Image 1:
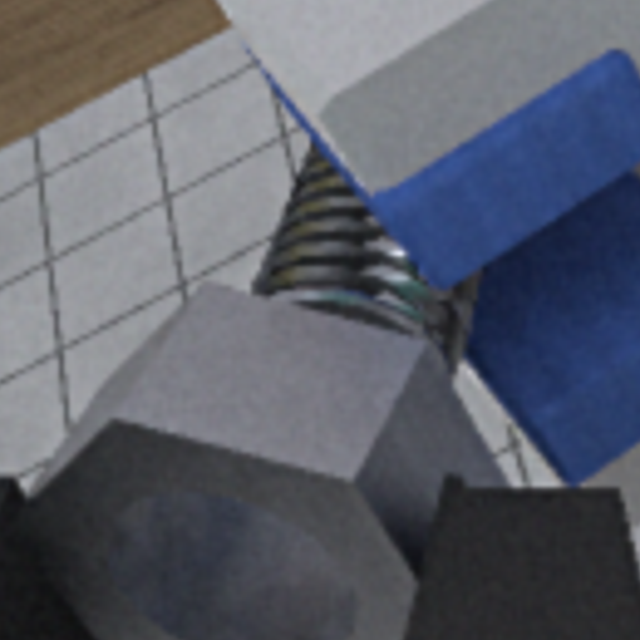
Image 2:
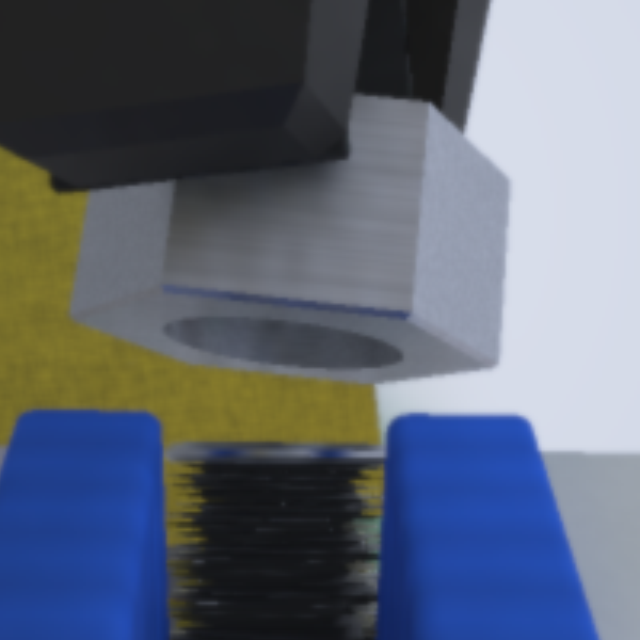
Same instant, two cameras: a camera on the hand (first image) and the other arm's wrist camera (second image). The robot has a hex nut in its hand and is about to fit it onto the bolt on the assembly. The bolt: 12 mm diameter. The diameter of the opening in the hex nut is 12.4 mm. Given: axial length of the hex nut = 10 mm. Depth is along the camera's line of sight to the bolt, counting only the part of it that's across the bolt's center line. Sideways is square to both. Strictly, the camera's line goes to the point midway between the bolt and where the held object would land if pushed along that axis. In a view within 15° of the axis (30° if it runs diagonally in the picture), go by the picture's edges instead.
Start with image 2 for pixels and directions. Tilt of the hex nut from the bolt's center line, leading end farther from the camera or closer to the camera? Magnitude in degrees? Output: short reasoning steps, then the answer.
Leading end at (282, 345)
10 mm back along its center line: (303, 161)
If it were straight, that would be at (283, 155)
The difference has a component of 4.1 px farther from the camera
At about 4.55 px/mm, that's 4.1 / 4.55 = 0.9 mm
Its rear end leans asin(0.9 / 10) = 5° that way, so its leading end points closer to the camera
So: 5 deg closer
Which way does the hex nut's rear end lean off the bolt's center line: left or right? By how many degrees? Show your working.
Leading end at (282, 345)
10 mm back along its center line: (303, 161)
If it were straight, that would be at (283, 155)
The difference has a component of 19.4 px right
At about 18.83 px/mm, that's 19.4 / 18.83 = 1.0 mm
Its rear end leans asin(1.0 / 10) = 6° that way, so its leading end points left
So: 6 deg right
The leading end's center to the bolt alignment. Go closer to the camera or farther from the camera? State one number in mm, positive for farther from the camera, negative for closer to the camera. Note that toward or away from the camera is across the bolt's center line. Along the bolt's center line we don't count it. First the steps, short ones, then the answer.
Image 2: leading end at (282, 345), bolt at (278, 444)
Image 1: leading end at (313, 438), bolt at (340, 371)
Let g be the gap along the axis, d the offset away from image 2's camera, and s the offset to the right in image 2
s ≈ 0.1 mm
In image 2 it looks 5.0 mm out along the axis: 1.0 g - 0.02 d = 5.0
In image 1 it looks -0.2 mm across the axis (right is positive): -0.76 d - 0.65 s = -0.2
Solving: g = 5.0 mm, d = 0.2 mm
So: -0.2
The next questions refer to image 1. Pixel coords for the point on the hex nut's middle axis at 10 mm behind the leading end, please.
(233, 579)
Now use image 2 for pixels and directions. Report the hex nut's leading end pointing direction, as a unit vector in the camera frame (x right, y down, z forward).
[-0.11, 0.95, -0.28]
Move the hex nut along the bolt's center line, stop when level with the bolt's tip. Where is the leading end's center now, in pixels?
(281, 444)
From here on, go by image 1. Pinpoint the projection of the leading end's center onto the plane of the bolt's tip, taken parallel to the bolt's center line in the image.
(337, 370)
